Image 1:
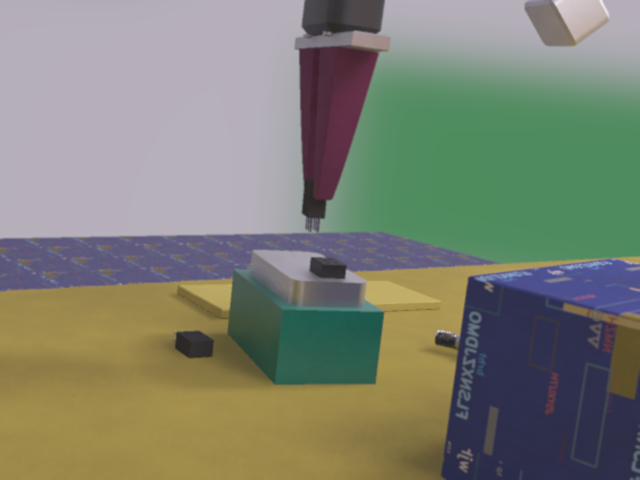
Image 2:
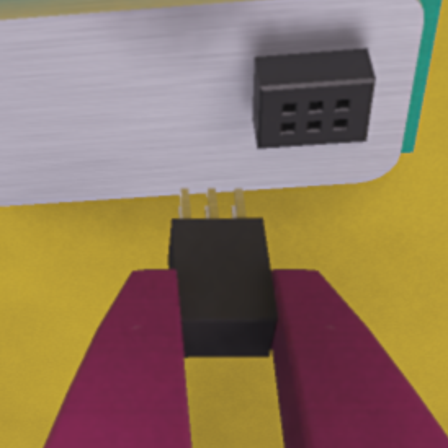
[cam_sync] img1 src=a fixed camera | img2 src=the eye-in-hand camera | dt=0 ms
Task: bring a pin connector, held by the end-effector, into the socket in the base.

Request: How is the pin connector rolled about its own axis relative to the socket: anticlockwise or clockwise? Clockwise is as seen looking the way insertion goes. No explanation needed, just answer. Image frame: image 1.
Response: clockwise
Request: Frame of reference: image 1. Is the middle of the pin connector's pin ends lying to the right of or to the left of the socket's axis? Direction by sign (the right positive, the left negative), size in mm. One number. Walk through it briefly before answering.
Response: Tip at (311, 230), socket at (328, 260)
Gap along the axis ≈ 10.5 mm
Pushed straight in, it lands at (309, 253)
Its miss has a component of 20.0 px to the left
Scale that way ≈ 2.25 px/mm
Offset = 20.0 / 2.25 = 8.9 mm
So: -8.9
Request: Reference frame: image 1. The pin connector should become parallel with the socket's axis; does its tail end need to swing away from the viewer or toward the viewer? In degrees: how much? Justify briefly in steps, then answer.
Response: If it were straight, the pin connector would be seen about 82° from end-on
It's seen about 81° from end-on
Its tail end leans 82 - 81 = 1° toward the viewer, so its tip points away from the viewer
So: away, 1 degree
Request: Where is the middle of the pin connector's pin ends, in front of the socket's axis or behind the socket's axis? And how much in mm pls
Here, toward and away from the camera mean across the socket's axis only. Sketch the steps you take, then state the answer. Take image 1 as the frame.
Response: Image 1: tip at (311, 230), socket at (328, 260)
Image 2: tip at (210, 200), socket at (315, 116)
Let g be the gap along the axis, d the offset away from image 1's camera, and s the offset to the right in image 1
s ≈ -8.9 mm
In image 1 it looks 12.5 mm out along the axis: 0.98 g + 0.18 d = 12.5
In image 2 it looks -15.3 mm across the axis (right is positive): -0.83 d + 0.55 s = -15.3
Solving: g = 10.5 mm, d = 12.5 mm
So: behind, 12.5 mm
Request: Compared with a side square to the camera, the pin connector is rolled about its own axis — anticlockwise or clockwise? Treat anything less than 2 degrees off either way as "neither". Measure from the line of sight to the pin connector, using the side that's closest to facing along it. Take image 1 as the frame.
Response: anticlockwise
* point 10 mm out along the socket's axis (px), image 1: (331, 238)
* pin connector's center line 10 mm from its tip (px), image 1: (313, 208)
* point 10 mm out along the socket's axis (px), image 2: (325, 169)
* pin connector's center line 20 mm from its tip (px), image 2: (223, 322)
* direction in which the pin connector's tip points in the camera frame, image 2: [0.00, -0.77, 0.63]
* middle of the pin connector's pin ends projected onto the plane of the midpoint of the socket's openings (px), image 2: (203, 144)
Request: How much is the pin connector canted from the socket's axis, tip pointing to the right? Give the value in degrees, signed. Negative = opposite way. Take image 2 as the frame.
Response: 0
